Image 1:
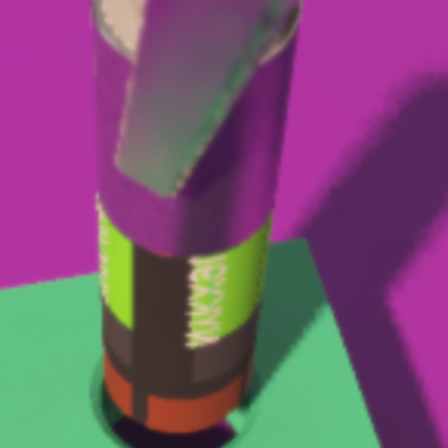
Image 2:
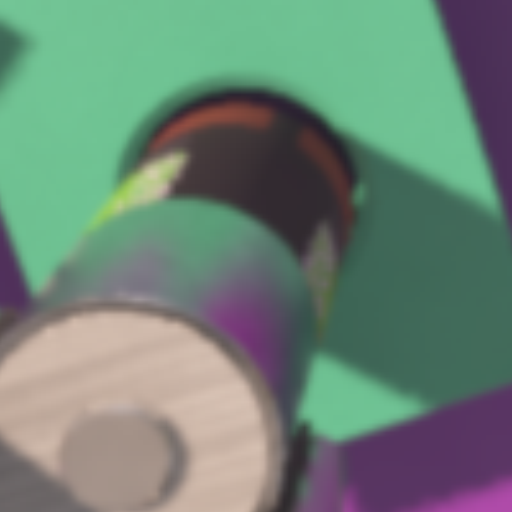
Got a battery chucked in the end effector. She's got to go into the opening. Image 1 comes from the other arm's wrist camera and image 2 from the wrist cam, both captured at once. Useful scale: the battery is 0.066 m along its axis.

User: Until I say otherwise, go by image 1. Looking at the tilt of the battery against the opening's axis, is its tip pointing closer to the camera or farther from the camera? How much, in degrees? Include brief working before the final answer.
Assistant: Tip at (177, 368)
30 mm back along its center line: (184, 228)
If it were straight, that would be at (183, 217)
The difference has a component of 11.5 px closer to the camera
At about 7.33 px/mm, that's 11.5 / 7.33 = 1.6 mm
Its tail end leans asin(1.6 / 30) = 3° that way, so its tip points farther from the camera
=> farther, 3°
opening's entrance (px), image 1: (175, 390)
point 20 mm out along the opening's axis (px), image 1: (179, 298)
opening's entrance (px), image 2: (245, 199)
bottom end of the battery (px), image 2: (241, 212)
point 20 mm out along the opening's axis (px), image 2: (231, 251)
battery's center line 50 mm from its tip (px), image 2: (156, 379)
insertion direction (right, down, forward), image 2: [-0.16, -0.18, 0.97]
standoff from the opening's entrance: 5.1 mm
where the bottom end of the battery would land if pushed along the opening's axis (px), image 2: (245, 200)
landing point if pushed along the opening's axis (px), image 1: (176, 390)

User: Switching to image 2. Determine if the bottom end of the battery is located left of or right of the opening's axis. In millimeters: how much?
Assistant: 0.0 mm
